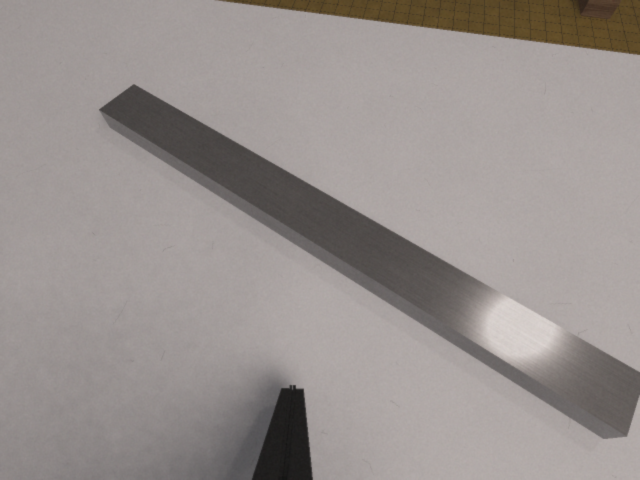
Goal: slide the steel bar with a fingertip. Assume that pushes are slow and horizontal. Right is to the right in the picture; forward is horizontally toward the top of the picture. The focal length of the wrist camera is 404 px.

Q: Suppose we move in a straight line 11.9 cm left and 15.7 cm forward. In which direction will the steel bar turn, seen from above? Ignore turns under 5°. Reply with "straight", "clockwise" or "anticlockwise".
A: straight

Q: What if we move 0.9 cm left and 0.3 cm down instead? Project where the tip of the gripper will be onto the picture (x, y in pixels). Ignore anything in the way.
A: (269, 405)
